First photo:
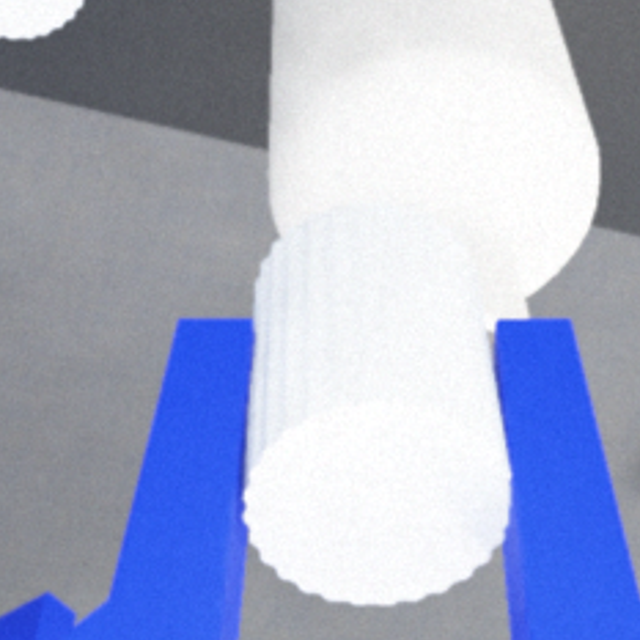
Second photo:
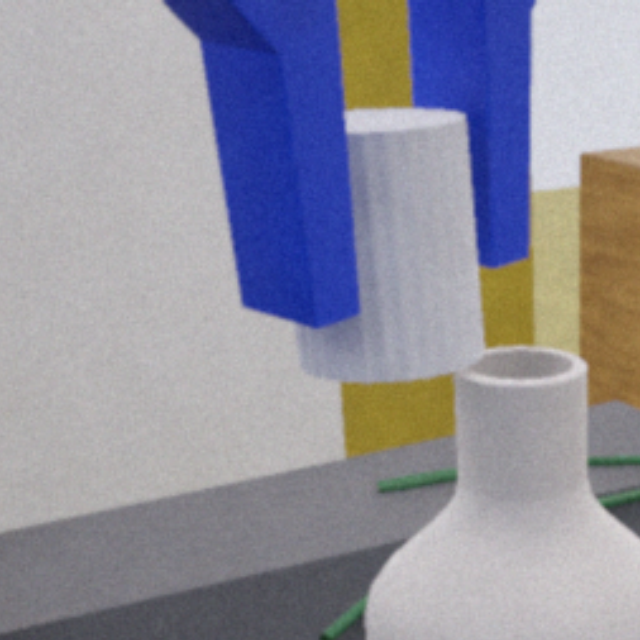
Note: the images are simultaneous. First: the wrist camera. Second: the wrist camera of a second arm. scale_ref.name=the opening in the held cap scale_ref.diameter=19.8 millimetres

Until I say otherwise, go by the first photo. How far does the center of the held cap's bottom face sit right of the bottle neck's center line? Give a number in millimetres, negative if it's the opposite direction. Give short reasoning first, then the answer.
Leading end at (367, 294), bottle neck at (461, 374)
Gap along the axis ≈ 0.8 mm
Pushed straight on, it lands at (366, 289)
Its miss has a component of 85.1 px left
Scale that way ≈ 8.59 px/mm
Offset = 85.1 / 8.59 = 9.9 mm
Final answer: -9.9
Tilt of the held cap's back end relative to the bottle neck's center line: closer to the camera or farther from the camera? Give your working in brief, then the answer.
If it were straight, the held cap would be seen about 41° from end-on
It's seen about 38° from end-on
Its back end leans 41 - 38 = 3° closer to the camera, so its leading end points farther from the camera
Final answer: Closer
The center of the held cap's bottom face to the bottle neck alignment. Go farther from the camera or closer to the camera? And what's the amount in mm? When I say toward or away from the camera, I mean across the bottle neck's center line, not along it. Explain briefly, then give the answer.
The first photo: leading end at (367, 294), bottle neck at (461, 374)
The second photo: leading end at (392, 358), bottle neck at (520, 364)
Let g be the gap along the axis, d the offset away from the first photo's camera, and s the offset to the right in the first photo
s ≈ -9.9 mm
In the first photo it looks -10.0 mm out along the axis: 0.7 g + 0.71 d + 0.03 s = -10.0
In the second photo it looks 0.9 mm out along the axis: 0.96 g - 0.16 d + 0.23 s = 0.9
Solving: g = 0.9 mm, d = -14.5 mm
Final answer: 14.5 mm farther
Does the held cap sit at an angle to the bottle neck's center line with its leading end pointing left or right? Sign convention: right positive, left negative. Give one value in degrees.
0
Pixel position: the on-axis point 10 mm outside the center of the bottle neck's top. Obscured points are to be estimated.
(470, 439)
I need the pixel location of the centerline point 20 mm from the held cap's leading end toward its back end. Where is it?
(374, 420)
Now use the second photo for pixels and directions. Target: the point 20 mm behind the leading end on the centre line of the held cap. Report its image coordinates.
(377, 209)
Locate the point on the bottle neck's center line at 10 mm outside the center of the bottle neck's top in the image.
(519, 292)
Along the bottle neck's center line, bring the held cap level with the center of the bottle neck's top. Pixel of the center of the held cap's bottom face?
(392, 364)
